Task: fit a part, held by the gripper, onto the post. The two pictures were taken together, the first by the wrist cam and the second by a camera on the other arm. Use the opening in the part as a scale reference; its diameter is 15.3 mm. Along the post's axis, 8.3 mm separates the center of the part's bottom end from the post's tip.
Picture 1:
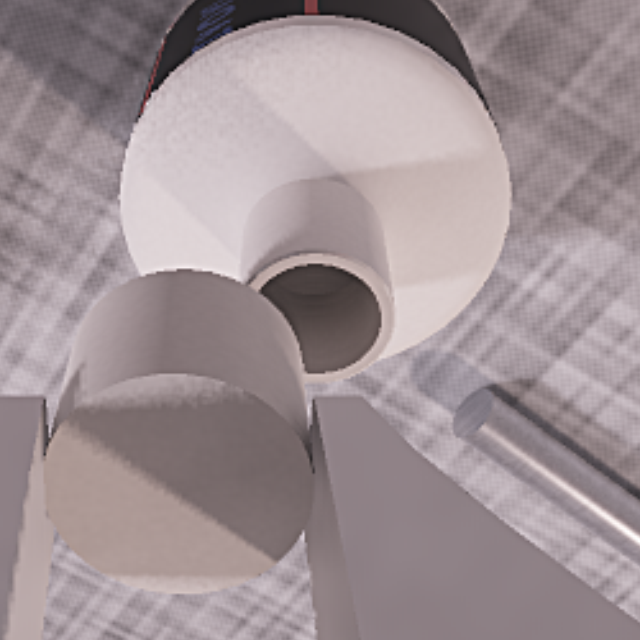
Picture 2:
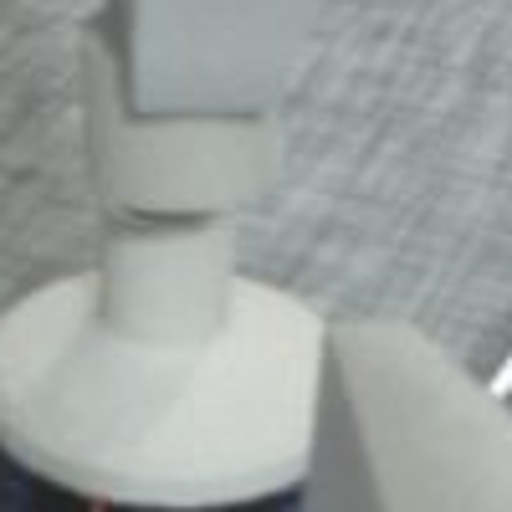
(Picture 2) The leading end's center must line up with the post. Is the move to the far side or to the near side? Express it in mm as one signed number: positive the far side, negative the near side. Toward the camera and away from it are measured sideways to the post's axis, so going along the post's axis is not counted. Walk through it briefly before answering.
Picture 2: leading end at (182, 171), post at (167, 196)
Picture 1: leading end at (186, 369), post at (315, 320)
Let g be the gap along the axis, d the offset away from picture 2's camera, and s the offset to the right in picture 2
s ≈ 1.5 mm
In picture 2 it looks 2.4 mm out along the axis: 0.88 g + 0.47 d = 2.4
In picture 1 it looks -10.4 mm across the axis (right is positive): 0.97 d - 0.23 s = -10.4
Solving: g = 8.3 mm, d = -10.4 mm
Final answer: 10.4
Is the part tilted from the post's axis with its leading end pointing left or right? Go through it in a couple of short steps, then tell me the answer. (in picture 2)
Leading end at (182, 171)
10 mm back along its center line: (178, 75)
If it were straight, that would be at (184, 76)
The difference has a component of 6.1 px left
At about 10.67 px/mm, that's 6.1 / 10.67 = 0.6 mm
Its back end leans asin(0.6 / 10) = 3° that way, so its leading end points right
Final answer: right
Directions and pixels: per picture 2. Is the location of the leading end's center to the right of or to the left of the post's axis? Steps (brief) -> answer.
Leading end at (182, 171), post at (167, 196)
Gap along the axis ≈ 8.3 mm
Pushed straight on, it lands at (181, 247)
Its miss has a component of 15.0 px right
Scale that way ≈ 10.05 px/mm
Offset = 15.0 / 10.05 = 1.5 mm
Final answer: right
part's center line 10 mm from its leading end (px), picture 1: (180, 446)
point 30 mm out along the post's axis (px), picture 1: (324, 587)
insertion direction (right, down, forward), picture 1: [0.09, -0.44, 0.89]
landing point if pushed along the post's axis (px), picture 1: (194, 313)
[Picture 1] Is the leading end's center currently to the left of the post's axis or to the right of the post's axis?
left
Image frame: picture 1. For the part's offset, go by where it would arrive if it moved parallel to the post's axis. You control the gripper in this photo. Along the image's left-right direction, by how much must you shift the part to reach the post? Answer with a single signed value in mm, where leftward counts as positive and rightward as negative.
-10.5 mm
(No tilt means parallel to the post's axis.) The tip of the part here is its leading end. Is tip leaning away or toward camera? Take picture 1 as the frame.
away
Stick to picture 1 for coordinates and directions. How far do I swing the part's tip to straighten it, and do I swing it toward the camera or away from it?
3°, toward the camera
